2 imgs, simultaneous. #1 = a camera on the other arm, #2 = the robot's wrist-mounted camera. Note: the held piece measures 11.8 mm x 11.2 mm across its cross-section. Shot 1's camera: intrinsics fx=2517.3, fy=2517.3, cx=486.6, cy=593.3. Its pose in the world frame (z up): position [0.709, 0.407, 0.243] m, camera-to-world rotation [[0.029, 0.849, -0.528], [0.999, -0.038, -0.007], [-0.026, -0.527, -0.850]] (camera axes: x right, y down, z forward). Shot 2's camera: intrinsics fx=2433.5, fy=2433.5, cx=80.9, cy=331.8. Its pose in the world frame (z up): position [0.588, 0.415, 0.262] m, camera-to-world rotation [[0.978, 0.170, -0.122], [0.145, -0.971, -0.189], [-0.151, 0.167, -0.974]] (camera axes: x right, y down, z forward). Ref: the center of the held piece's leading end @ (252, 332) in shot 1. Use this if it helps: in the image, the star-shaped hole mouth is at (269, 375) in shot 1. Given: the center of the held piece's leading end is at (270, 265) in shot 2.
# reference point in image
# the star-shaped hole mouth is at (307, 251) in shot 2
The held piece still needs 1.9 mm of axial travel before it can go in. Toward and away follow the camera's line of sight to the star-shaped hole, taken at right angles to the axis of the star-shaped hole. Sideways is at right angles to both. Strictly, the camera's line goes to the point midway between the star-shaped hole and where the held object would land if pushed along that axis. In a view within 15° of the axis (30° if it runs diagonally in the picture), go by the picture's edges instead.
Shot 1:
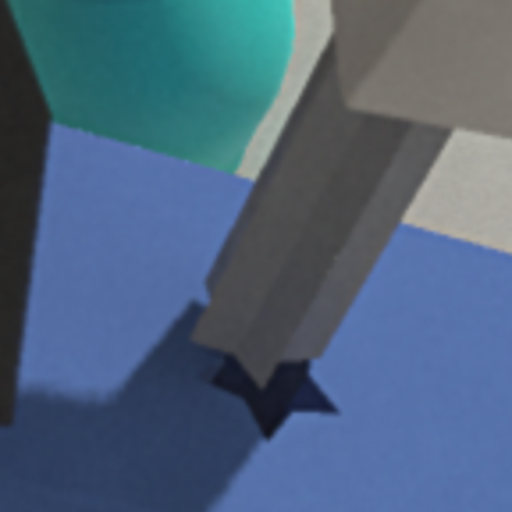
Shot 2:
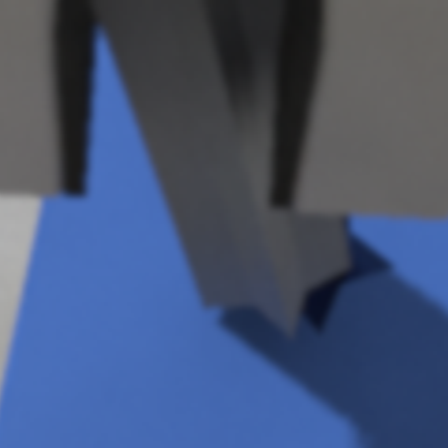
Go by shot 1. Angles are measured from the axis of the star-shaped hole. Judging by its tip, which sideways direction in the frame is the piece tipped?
Right

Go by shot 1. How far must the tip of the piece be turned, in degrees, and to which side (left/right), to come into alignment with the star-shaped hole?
2.7 degrees, left

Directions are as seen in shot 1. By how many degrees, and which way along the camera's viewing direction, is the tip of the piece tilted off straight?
4.5° toward the camera

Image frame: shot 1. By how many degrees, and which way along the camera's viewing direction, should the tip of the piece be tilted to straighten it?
4.5° away from the camera

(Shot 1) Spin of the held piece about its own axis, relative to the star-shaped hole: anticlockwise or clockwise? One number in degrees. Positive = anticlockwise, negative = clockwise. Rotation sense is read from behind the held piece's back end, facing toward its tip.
7.5

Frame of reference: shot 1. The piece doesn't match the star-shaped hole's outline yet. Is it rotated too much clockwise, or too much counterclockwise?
It's rotated too much counterclockwise.

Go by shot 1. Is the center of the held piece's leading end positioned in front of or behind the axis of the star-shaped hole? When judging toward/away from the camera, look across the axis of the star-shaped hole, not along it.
behind

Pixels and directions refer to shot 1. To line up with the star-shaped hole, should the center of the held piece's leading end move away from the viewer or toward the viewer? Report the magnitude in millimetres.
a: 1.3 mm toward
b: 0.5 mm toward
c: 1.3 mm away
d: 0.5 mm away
a

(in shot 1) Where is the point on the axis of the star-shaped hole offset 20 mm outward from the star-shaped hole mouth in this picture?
(362, 234)

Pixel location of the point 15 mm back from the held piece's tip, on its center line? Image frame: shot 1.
(318, 212)

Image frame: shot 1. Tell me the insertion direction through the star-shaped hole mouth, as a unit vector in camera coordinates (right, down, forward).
[-0.43, 0.49, 0.76]

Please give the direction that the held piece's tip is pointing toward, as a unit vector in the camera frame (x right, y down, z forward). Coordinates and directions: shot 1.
[-0.42, 0.56, 0.71]

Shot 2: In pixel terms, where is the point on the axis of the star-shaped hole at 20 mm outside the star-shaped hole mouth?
(313, 159)

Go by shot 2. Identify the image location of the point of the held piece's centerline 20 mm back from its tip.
(245, 173)

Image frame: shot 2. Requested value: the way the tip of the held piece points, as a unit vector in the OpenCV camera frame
[0.16, 0.30, 0.94]

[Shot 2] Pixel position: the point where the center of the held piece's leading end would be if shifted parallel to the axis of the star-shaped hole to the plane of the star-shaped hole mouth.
(270, 273)

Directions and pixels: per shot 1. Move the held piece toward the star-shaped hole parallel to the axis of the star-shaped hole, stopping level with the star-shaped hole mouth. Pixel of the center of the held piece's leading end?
(244, 345)

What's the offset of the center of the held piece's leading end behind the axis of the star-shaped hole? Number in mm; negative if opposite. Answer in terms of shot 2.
-1.9
